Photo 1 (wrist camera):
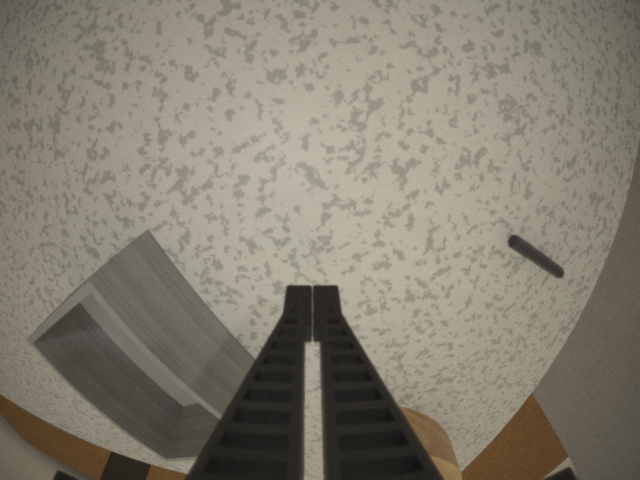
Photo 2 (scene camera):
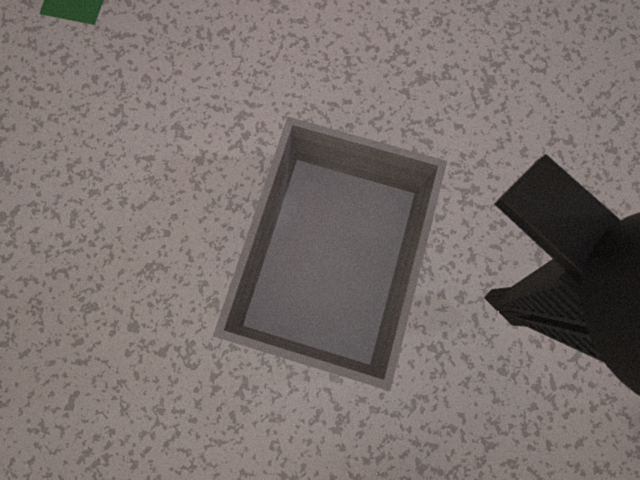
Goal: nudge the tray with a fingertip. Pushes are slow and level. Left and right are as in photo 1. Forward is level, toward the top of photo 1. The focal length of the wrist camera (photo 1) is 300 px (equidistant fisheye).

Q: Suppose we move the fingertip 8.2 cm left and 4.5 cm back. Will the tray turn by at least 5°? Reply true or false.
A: false

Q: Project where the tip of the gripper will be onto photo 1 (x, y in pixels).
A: (167, 356)

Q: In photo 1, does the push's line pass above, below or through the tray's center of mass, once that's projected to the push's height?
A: Through it
